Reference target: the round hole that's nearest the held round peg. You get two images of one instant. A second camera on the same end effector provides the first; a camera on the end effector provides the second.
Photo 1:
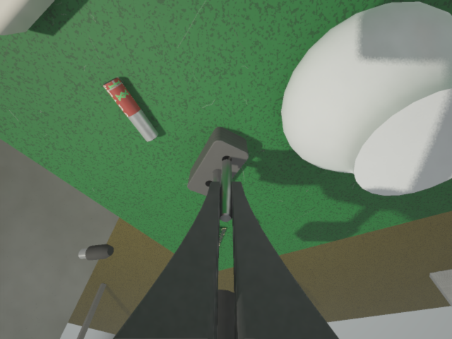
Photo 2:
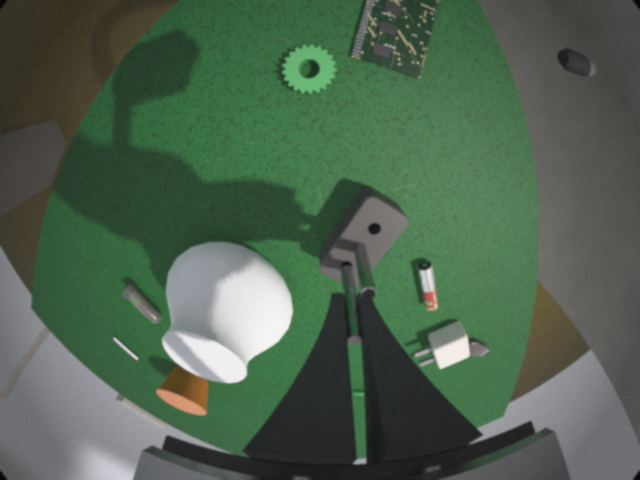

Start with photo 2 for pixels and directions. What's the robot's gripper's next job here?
It's lined up and straight, so slide it straight in.
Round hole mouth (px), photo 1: (226, 159)
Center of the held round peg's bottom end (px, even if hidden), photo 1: (226, 162)
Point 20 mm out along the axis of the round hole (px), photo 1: (226, 178)
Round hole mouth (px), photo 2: (346, 266)
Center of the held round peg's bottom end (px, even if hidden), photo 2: (346, 270)
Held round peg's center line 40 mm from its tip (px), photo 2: (353, 325)
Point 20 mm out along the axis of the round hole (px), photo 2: (348, 289)
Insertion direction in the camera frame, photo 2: [0.03, -0.50, 0.87]
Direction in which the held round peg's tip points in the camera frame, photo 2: [0.02, -0.51, 0.86]
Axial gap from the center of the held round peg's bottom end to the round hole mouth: 3.7 mm
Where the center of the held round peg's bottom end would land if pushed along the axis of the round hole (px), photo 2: (346, 266)
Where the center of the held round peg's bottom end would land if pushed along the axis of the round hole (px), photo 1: (226, 159)
